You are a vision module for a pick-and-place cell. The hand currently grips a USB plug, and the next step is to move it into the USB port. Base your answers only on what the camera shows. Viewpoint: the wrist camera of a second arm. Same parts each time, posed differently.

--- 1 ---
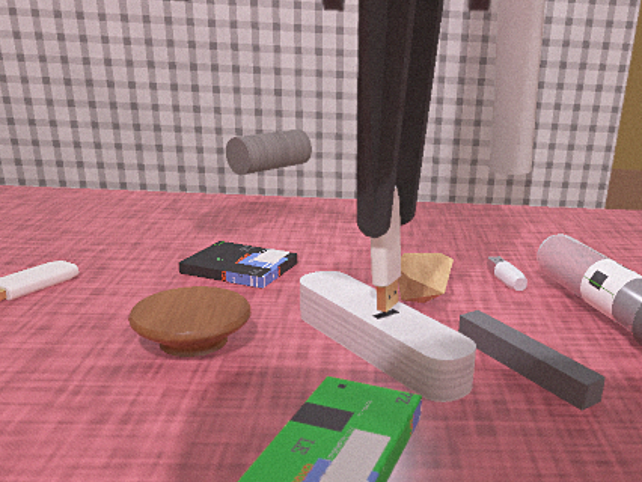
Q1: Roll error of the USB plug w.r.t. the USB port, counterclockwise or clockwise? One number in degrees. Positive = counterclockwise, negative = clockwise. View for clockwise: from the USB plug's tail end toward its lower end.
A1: 25

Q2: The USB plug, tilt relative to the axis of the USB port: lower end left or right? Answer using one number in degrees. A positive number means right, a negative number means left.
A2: 4

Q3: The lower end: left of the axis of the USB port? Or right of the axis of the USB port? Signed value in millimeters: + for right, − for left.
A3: 1

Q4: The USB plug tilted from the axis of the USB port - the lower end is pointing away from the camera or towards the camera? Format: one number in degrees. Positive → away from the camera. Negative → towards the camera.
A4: -2
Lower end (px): (387,306)
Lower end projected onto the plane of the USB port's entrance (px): (387,316)
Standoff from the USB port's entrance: 5 mm

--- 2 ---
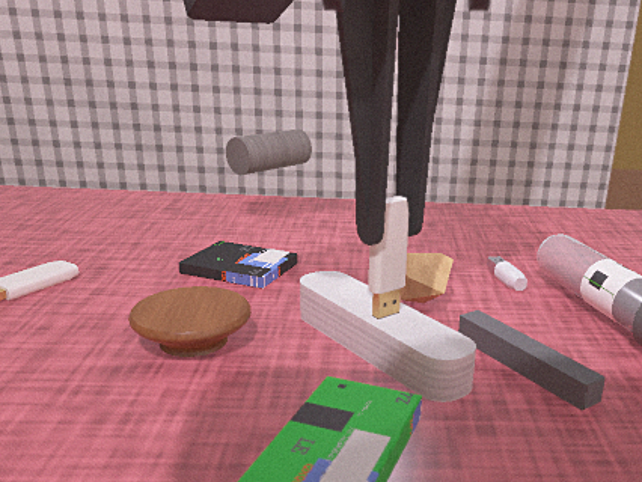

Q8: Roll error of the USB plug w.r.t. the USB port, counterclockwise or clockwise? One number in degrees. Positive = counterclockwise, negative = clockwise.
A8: 0

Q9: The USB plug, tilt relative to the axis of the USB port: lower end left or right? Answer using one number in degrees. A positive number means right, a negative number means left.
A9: 0

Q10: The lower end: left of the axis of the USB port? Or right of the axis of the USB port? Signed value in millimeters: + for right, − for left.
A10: 0

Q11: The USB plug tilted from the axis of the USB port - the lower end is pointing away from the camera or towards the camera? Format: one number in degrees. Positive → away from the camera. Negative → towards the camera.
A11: 0
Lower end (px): (385,313)
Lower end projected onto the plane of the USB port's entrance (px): (385,314)
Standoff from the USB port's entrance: 0 mm

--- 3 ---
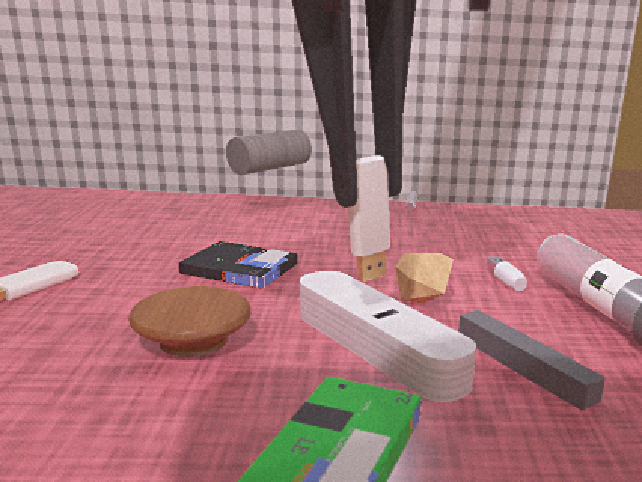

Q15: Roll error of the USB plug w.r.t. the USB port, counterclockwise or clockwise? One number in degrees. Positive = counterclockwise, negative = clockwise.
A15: -6

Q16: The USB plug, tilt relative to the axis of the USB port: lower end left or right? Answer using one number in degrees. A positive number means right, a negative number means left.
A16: 4

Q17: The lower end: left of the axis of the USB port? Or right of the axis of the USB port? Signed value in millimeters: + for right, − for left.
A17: -6

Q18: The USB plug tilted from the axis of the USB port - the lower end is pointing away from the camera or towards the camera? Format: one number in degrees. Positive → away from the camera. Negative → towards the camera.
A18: 4
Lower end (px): (372,276)
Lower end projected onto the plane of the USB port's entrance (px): (371,311)
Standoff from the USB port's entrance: 16 mm
